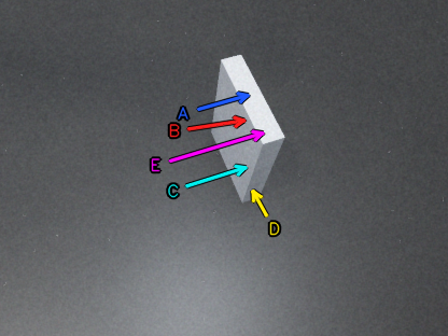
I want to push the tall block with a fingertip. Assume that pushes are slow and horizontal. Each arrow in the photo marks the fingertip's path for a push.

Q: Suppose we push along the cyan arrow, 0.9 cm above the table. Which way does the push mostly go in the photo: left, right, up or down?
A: right

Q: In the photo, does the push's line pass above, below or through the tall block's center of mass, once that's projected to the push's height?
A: Below it

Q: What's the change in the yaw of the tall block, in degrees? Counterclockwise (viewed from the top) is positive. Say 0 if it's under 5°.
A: 23
